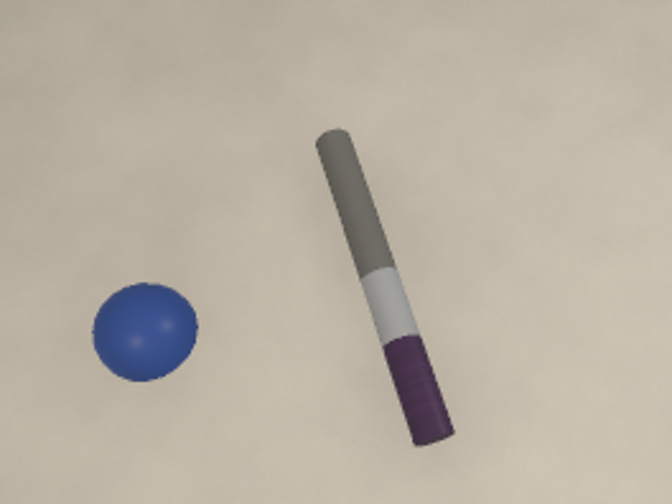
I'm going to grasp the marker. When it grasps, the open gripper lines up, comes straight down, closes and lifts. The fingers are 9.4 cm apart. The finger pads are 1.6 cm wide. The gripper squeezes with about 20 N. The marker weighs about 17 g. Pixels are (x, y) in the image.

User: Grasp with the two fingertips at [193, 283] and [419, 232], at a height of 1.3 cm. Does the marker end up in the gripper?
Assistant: No.
